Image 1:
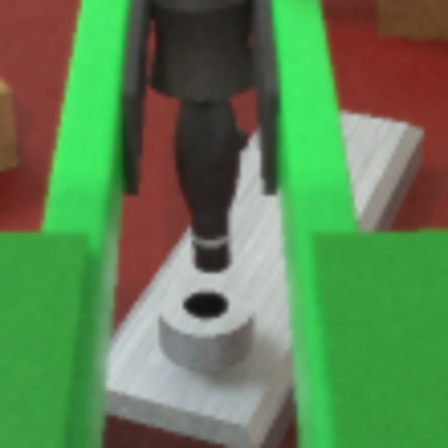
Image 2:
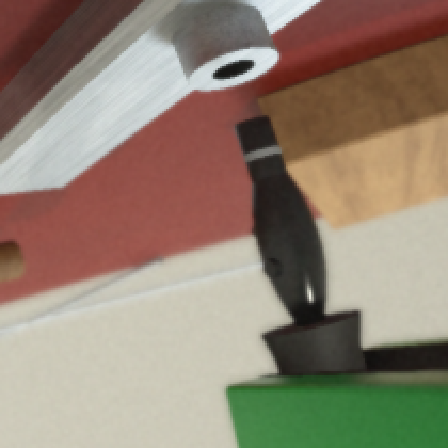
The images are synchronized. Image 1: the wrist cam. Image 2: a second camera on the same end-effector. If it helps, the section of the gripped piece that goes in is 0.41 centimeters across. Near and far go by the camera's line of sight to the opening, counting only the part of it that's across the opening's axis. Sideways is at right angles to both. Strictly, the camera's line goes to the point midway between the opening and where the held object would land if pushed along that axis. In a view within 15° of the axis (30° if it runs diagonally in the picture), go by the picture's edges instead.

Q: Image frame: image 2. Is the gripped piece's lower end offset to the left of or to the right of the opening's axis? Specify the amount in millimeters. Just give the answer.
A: Left, 0.2 mm

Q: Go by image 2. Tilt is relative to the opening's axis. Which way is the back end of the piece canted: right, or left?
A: It's canted left.

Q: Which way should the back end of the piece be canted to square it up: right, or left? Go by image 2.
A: It should be canted right.

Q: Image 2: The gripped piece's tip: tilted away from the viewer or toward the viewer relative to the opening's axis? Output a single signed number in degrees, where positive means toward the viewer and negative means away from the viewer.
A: 7

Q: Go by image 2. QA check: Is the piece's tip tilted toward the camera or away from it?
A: The tip is tilted 7° toward the camera.

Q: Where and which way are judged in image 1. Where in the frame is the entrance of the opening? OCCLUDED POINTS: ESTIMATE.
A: (206, 304)

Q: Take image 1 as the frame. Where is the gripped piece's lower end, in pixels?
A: (212, 263)

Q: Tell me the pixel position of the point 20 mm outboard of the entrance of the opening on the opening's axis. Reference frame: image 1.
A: (203, 156)

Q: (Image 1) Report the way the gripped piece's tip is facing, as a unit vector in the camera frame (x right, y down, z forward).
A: [0.04, 0.96, 0.26]

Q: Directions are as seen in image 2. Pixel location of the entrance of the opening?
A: (233, 69)

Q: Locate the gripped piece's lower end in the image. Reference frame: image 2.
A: (251, 121)

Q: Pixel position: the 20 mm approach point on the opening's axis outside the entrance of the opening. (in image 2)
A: (295, 241)

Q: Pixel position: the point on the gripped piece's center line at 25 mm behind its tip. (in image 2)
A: (316, 347)

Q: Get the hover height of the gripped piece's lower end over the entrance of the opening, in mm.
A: 6.5 mm

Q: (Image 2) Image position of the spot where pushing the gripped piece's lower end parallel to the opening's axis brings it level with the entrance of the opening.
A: (230, 67)

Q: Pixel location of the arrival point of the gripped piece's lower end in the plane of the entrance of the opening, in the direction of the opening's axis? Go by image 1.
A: (213, 310)

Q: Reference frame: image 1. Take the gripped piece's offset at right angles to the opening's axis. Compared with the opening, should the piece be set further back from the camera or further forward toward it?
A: Further back

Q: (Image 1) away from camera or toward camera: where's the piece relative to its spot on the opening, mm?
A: toward camera, 0.9 mm
